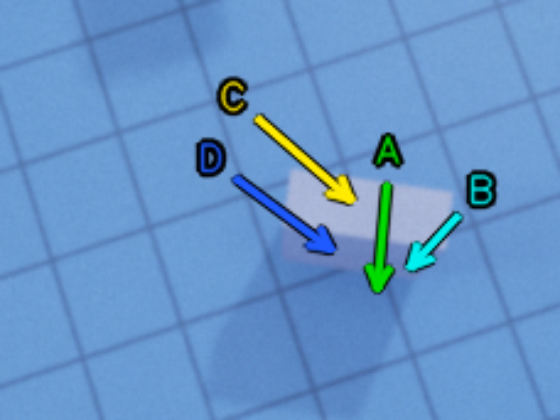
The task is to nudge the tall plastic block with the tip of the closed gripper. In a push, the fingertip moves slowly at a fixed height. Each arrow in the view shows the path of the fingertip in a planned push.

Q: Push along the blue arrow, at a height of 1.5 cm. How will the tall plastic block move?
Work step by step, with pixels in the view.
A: The push goes from [236, 179] to [331, 249].
In the view, it goes mostly right.
The center of mass is at [359, 229]. Projected to the push's height, it's at [353, 241].
The push's line passes below the center of mass.
Pushing right, below the center of mass, turns it counterclockwise.
Answer: It slides, and turns counterclockwise by about 15° (seen from above).
